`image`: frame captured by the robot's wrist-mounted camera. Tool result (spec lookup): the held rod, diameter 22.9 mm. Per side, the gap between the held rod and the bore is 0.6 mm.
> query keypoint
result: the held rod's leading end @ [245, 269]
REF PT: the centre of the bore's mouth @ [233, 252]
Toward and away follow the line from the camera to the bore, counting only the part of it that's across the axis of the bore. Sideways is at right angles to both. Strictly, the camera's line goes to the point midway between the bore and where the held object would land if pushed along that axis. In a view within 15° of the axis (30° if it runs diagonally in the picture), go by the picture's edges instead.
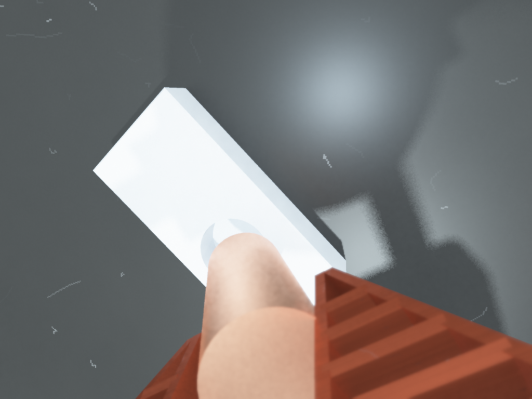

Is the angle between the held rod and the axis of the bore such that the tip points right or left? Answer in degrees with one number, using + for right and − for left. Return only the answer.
-10.8

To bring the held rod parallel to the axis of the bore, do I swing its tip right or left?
Right

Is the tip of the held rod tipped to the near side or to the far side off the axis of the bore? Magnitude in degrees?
Far side, 17.6°

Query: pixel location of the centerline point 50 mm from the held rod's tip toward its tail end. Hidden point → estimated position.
[266, 351]

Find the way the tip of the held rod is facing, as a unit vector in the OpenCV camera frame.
[-0.13, -0.10, 0.99]

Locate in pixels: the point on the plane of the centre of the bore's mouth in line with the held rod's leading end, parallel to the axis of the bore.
[254, 253]

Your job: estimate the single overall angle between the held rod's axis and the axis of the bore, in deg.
20.5°
